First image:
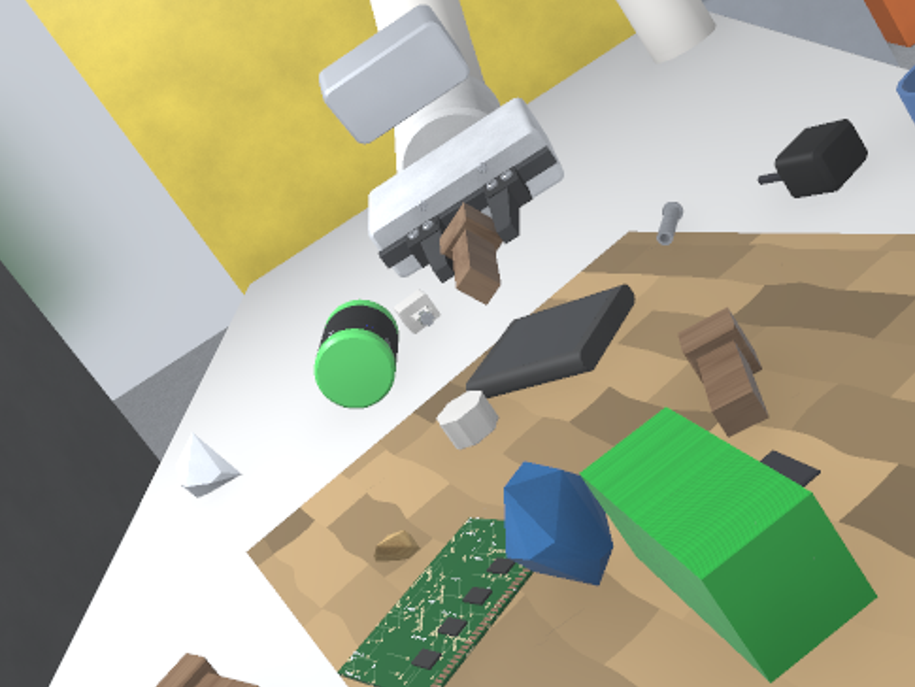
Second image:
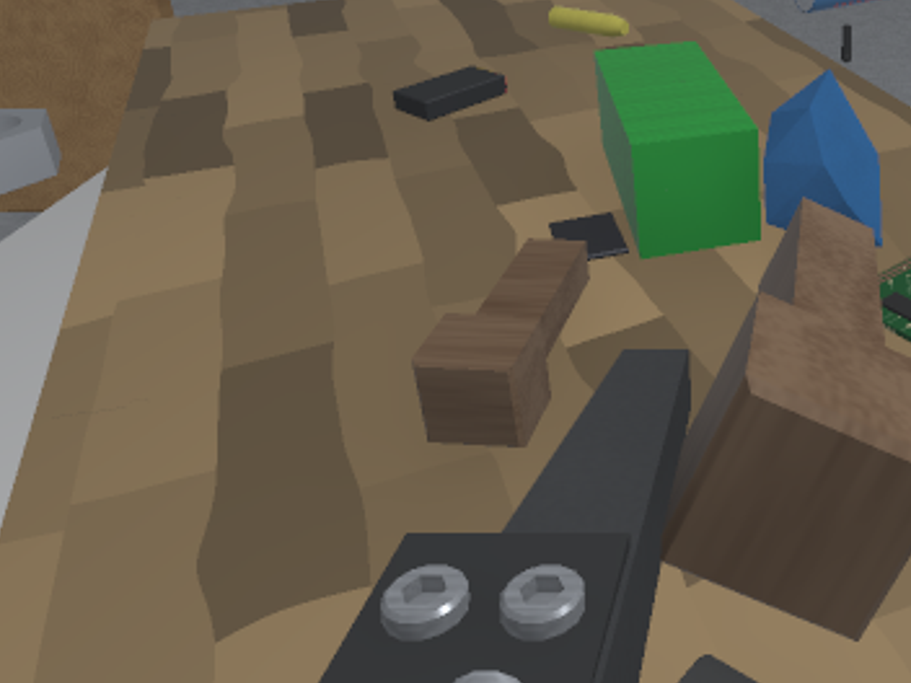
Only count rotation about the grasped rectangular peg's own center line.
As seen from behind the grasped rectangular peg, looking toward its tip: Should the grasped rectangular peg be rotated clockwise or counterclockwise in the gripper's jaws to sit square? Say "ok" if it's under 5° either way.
Counterclockwise

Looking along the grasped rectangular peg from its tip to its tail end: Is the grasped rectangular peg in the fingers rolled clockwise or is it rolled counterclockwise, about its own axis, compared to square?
Counterclockwise

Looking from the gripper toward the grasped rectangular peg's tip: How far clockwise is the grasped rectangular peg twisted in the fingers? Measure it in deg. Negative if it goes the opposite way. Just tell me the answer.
25.4

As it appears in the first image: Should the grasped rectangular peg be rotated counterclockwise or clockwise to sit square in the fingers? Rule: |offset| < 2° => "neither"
Clockwise
